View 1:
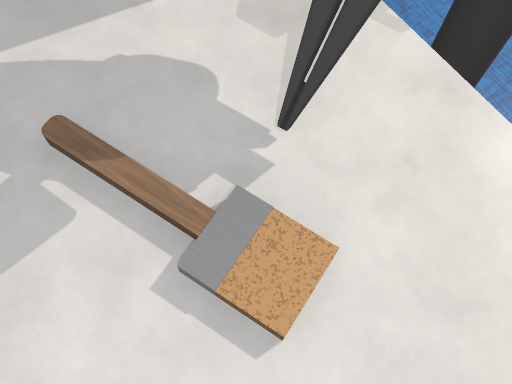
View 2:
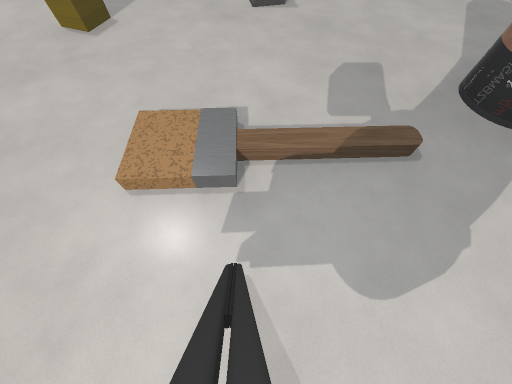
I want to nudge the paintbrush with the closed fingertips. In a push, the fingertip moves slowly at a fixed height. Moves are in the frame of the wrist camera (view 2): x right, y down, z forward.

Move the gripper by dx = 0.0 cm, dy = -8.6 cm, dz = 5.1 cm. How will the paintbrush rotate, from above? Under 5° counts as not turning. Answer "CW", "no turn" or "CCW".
no turn

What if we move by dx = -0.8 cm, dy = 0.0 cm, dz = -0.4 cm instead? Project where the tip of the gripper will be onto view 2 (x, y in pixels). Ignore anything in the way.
[216, 271]

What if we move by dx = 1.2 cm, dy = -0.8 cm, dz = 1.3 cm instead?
[258, 246]

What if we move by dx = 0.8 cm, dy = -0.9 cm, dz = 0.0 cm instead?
[250, 249]

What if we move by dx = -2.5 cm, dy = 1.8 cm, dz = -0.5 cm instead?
[178, 311]

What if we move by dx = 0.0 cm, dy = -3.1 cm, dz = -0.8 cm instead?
[232, 205]
